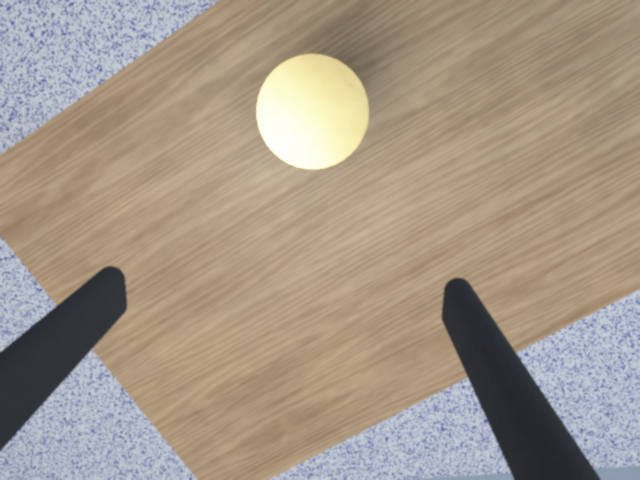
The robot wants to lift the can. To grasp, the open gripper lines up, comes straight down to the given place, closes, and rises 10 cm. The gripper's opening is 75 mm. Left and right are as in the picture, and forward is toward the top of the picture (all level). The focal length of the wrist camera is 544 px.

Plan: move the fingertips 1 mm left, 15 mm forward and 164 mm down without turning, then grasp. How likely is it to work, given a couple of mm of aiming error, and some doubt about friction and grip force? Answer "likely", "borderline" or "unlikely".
borderline

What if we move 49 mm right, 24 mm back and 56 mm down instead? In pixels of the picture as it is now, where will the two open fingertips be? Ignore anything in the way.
[332, 296] and [548, 304]

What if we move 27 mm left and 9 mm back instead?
[24, 321] and [329, 331]

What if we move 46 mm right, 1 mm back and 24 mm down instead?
[323, 263] and [591, 272]

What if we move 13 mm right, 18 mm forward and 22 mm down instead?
[200, 197] and [479, 206]
